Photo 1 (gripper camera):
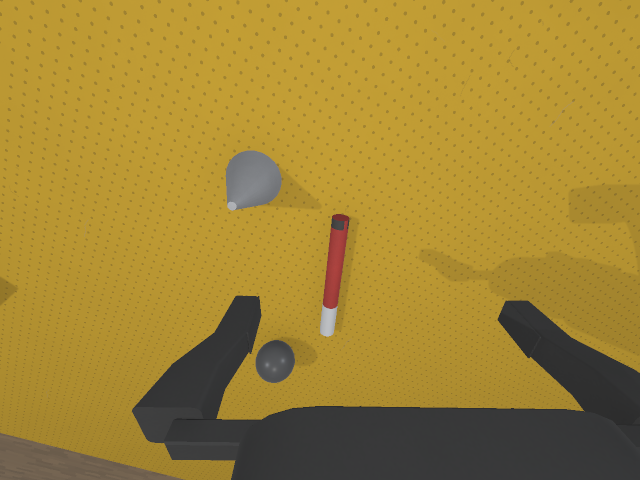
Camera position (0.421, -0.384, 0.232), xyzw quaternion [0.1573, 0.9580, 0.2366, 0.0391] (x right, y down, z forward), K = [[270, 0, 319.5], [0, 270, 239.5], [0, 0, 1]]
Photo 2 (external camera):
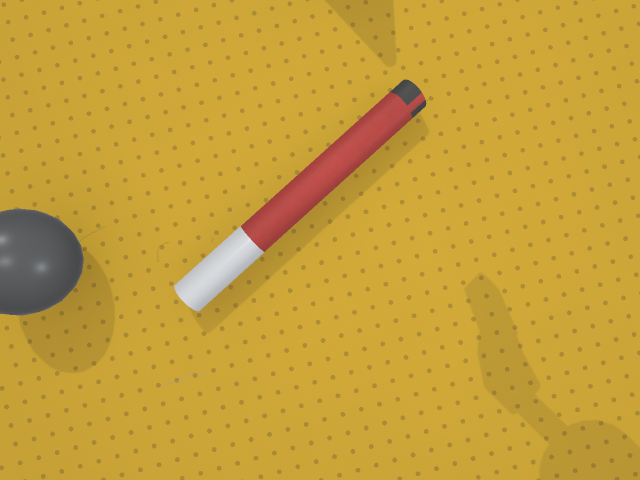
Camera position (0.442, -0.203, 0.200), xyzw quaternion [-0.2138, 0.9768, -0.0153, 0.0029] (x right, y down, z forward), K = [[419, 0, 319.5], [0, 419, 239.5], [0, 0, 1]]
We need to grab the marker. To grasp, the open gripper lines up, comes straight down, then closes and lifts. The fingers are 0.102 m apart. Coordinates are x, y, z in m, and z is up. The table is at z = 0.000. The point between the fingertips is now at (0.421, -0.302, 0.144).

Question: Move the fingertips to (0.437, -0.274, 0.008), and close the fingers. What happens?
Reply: It's held firmly, and lifts cleanly.

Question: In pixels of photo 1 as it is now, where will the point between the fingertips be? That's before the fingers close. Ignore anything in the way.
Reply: (341, 231)

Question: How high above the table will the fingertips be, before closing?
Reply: 0.008 m

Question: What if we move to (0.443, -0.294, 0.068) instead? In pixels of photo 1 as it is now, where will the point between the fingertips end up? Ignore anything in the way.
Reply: (330, 248)

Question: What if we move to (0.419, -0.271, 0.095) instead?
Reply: (380, 289)

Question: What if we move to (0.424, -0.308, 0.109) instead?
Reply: (360, 255)

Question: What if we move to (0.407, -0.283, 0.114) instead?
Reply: (403, 288)
